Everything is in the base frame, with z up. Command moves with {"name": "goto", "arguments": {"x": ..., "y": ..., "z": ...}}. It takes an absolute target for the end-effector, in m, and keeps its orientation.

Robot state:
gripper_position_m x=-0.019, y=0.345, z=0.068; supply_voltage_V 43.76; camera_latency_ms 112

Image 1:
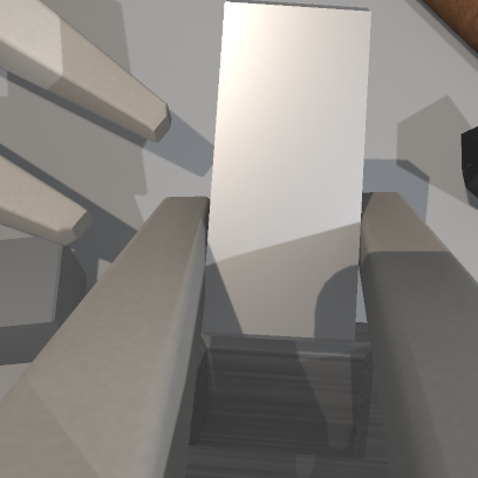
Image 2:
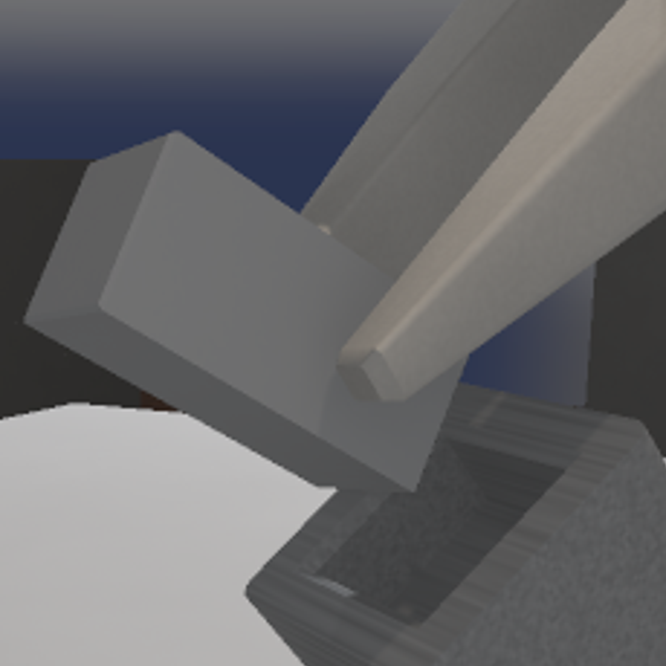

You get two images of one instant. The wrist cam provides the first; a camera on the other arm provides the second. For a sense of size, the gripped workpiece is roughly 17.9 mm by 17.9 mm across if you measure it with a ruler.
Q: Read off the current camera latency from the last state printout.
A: 112 ms
